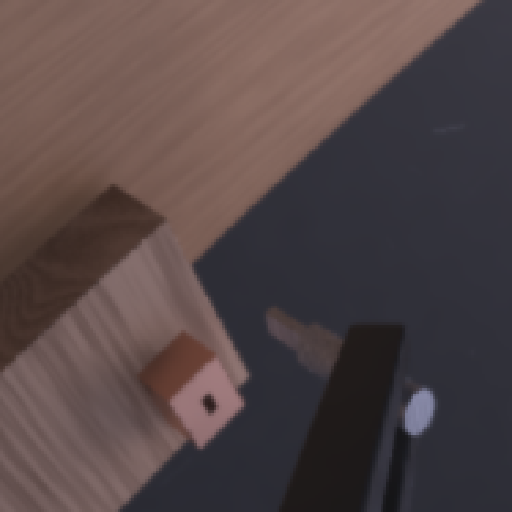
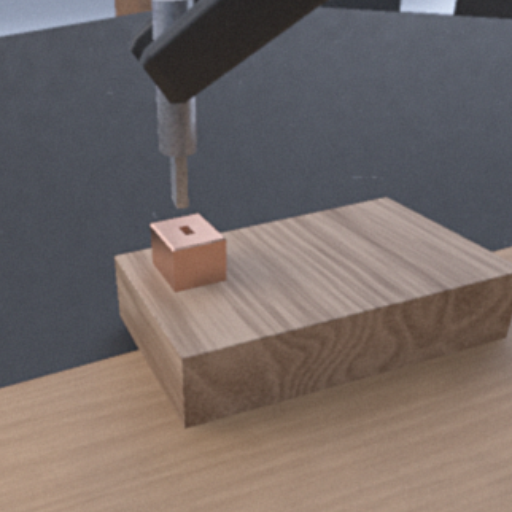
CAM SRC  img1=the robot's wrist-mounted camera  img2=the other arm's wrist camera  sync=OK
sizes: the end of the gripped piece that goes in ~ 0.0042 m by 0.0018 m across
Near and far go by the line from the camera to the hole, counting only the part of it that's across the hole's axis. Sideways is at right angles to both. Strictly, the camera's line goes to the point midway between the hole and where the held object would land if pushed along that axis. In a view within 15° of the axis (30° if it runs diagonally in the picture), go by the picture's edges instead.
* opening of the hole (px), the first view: [209, 403]
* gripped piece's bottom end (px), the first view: [271, 319]
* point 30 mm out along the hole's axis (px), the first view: [327, 489]
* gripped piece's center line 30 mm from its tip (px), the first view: [414, 409]
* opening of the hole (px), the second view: [186, 230]
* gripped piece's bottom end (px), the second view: [180, 203]
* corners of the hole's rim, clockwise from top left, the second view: [178, 227], [187, 225], [196, 233], [186, 235]
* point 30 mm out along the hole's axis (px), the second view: [182, 88]
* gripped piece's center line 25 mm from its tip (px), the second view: [174, 43]
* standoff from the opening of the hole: 17.3 mm
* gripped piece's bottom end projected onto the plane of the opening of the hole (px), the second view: [183, 292]
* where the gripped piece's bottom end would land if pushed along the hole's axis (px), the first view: [203, 275]
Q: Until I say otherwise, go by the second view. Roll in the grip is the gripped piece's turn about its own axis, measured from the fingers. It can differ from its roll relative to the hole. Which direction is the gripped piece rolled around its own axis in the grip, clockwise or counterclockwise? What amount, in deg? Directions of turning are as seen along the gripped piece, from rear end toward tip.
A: Unclear from this view: probably between 24° clockwise and 6° counterclockwise. I'd look again from closer, or from another side.
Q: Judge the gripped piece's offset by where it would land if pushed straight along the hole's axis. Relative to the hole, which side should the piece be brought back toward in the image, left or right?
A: Right
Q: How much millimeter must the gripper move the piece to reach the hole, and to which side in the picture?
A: 1.1 mm to the right
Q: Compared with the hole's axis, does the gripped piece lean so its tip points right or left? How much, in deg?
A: 0°
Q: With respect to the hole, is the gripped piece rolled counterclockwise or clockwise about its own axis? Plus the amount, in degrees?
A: Can't tell exactly from this view: probably between 14° clockwise and 16° counterclockwise. A closer look or another angle would help.
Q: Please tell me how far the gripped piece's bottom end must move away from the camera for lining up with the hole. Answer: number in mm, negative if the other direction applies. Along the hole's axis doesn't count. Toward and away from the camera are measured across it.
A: 25.2
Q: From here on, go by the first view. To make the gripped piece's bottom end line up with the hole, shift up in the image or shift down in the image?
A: down
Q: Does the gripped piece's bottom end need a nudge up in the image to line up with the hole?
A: no
